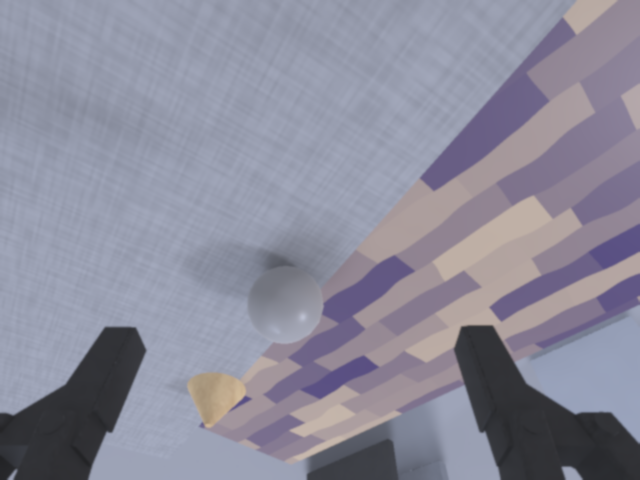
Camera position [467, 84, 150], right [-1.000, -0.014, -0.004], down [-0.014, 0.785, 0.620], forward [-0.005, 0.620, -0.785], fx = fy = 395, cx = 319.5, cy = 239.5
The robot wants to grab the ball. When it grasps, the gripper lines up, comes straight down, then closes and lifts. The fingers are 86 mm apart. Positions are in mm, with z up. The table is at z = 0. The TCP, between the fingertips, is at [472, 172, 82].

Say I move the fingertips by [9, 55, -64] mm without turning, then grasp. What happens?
It's held firmly, and lifts cleanly.

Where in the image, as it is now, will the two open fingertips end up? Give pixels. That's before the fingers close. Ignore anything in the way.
[201, 301] and [377, 301]

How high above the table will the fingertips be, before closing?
18 mm
